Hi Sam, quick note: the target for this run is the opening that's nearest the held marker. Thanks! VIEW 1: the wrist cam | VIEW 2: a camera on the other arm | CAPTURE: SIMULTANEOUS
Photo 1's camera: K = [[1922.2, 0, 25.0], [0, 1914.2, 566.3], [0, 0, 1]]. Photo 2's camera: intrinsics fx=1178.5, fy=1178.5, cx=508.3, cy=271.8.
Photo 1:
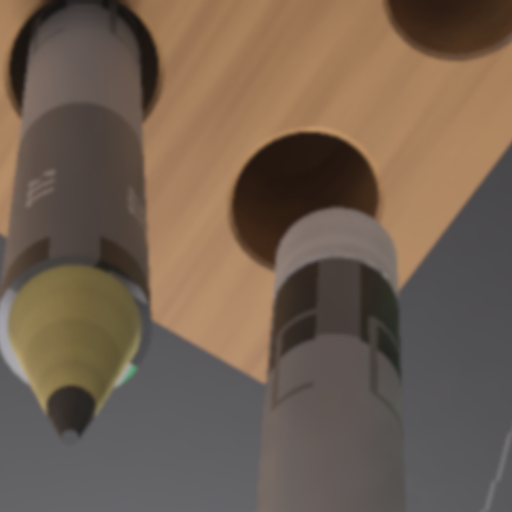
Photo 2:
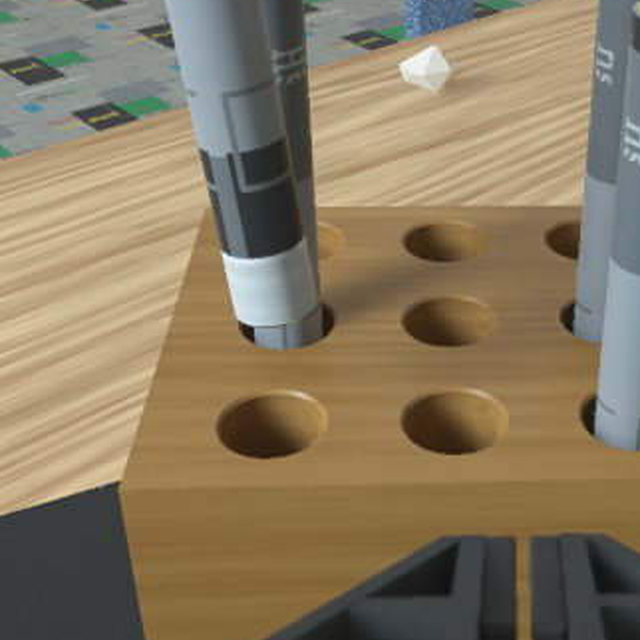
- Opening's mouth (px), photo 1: (305, 203)
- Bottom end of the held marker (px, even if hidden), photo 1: (336, 260)
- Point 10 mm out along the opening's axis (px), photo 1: (312, 229)
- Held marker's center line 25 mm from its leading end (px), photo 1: (334, 353)
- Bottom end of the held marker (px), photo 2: (277, 309)
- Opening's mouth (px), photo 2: (272, 422)
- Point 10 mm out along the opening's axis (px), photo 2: (268, 382)
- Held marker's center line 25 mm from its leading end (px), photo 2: (252, 189)
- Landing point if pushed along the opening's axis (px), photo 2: (286, 422)
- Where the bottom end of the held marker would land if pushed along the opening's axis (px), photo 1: (316, 187)
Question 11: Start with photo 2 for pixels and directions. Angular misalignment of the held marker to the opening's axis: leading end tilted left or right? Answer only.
Right
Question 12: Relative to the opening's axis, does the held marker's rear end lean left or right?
Left
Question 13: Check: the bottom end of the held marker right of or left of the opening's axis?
Right
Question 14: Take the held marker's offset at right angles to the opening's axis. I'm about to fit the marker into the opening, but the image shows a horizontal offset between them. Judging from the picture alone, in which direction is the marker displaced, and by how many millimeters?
Right, 2.7 mm.
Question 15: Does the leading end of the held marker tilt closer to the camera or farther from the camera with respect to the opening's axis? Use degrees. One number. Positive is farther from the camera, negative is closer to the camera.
-4
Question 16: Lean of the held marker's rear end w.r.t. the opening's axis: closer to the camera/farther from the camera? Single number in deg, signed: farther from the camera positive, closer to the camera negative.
4
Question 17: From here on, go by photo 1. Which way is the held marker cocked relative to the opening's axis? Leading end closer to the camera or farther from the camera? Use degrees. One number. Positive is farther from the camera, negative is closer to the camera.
-2
